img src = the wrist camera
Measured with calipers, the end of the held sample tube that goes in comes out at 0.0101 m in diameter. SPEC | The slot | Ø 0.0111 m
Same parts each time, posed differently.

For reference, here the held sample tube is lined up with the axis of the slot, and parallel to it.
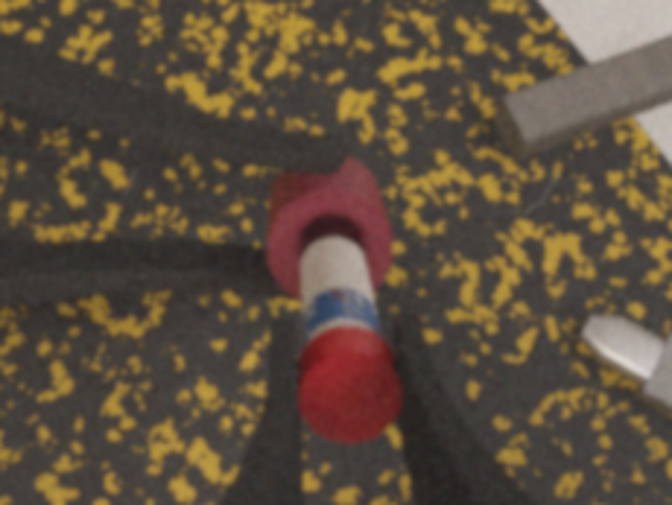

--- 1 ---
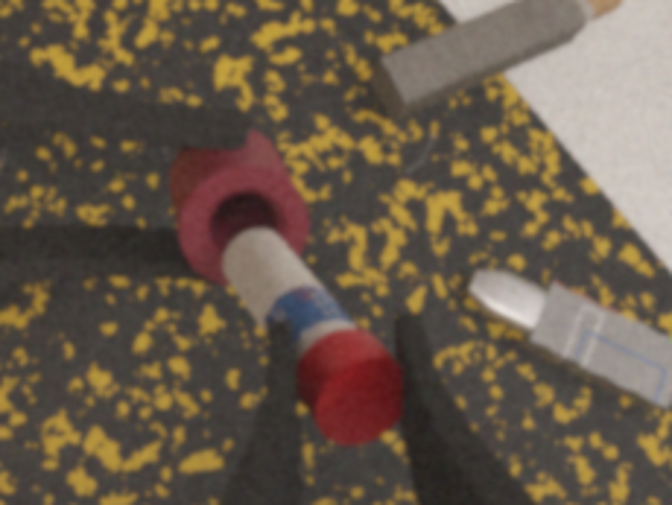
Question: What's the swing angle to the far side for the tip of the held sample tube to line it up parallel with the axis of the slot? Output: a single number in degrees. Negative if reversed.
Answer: 6
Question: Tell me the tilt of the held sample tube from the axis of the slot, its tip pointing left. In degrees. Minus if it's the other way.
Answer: 9
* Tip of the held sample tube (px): (252, 256)
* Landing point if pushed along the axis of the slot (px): (248, 245)

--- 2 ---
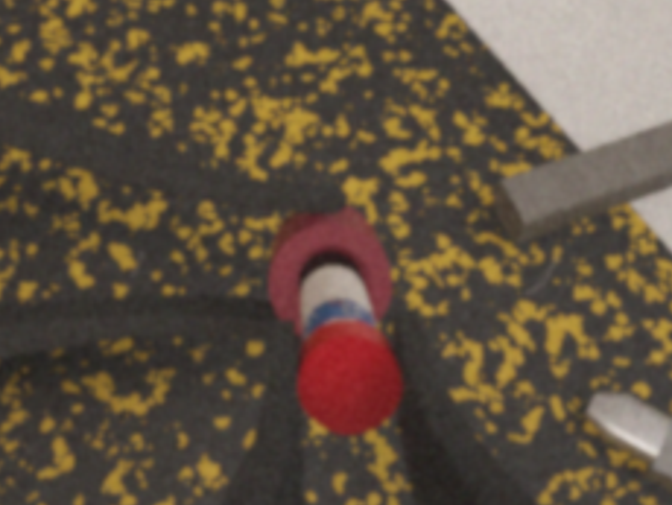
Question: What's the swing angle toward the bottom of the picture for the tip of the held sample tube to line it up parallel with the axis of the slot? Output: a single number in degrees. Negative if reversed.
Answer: 0
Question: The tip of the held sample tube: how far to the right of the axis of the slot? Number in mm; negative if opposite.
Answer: 0.0
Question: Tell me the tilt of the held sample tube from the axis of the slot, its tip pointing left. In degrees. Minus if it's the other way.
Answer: 0
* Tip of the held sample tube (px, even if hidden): (332, 296)
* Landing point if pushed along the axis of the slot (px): (330, 282)

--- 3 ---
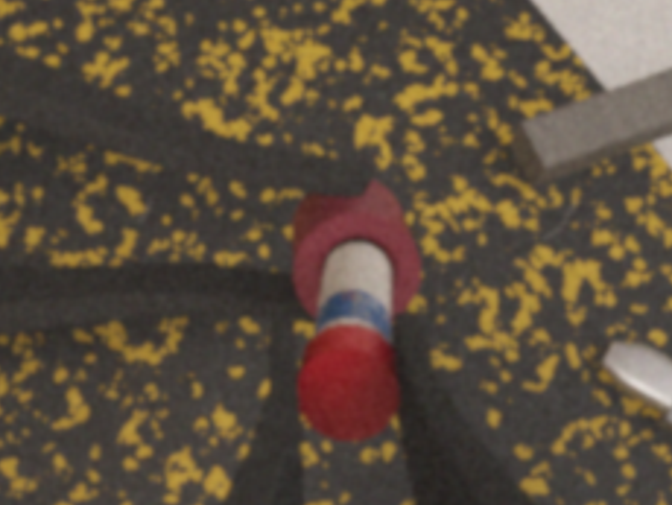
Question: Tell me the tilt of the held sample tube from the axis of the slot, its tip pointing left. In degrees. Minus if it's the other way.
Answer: -6
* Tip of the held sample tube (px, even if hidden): (357, 271)
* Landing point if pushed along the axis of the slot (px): (355, 261)

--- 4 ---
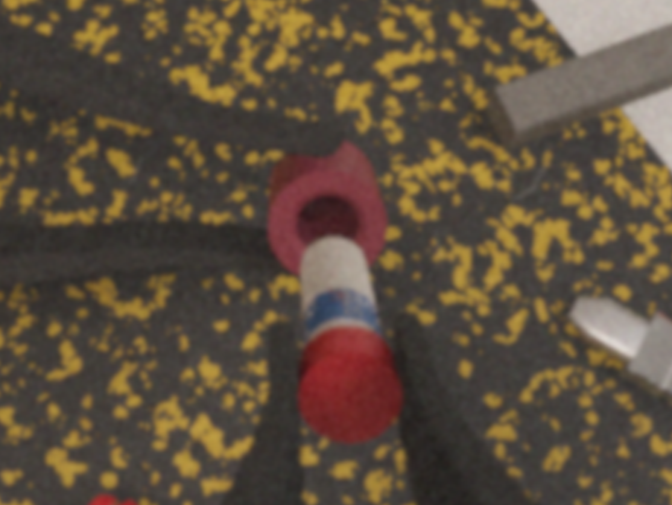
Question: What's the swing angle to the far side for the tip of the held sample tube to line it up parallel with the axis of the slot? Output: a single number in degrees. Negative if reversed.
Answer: 0
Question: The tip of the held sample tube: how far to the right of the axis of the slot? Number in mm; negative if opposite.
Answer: 0.0
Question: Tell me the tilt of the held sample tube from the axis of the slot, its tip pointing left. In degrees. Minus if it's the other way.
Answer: 0
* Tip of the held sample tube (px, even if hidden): (332, 265)
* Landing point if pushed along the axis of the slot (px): (327, 227)

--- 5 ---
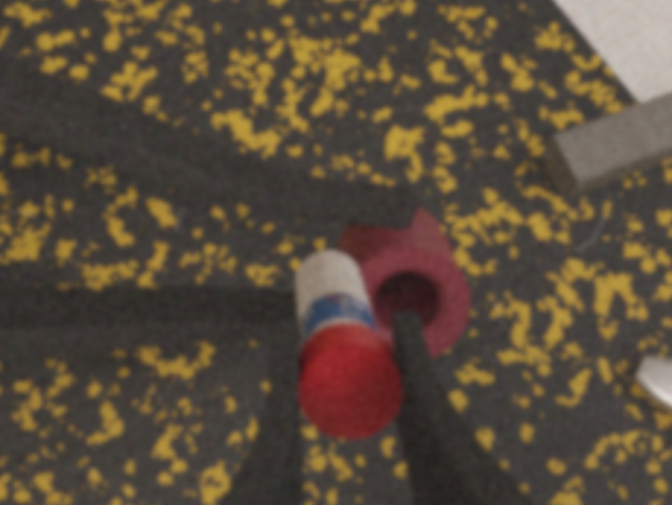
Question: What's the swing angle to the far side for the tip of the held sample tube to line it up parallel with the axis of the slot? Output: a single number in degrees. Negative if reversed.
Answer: -4
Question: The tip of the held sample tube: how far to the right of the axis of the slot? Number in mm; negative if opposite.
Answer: -11.4
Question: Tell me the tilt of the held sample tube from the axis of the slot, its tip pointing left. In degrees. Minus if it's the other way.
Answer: 2
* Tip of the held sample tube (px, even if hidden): (327, 279)
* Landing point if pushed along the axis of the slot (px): (326, 272)

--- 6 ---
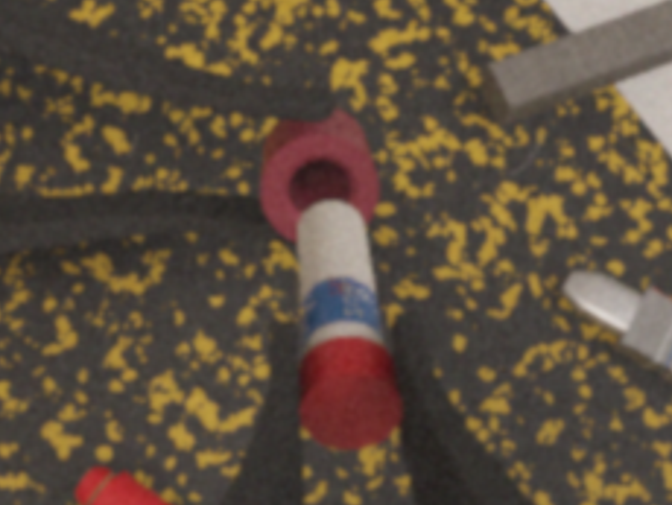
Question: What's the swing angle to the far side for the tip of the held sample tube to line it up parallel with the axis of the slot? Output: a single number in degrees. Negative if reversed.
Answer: 13
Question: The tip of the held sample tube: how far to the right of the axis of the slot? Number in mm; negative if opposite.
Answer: 0.9
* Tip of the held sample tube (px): (330, 226)
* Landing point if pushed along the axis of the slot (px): (324, 184)

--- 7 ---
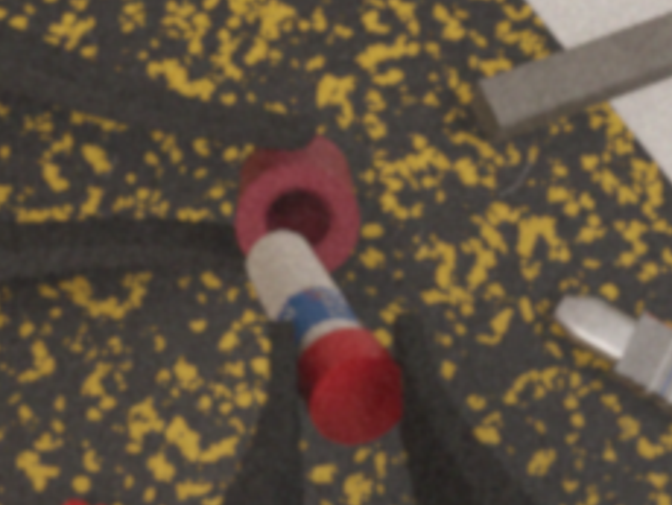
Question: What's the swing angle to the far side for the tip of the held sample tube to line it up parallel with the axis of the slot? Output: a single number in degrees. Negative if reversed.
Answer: 3
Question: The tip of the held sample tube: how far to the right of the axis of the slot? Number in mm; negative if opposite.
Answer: -3.3
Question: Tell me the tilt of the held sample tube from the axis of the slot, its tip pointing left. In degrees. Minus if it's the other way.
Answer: 14
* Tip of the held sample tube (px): (277, 259)
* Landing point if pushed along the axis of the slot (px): (277, 231)
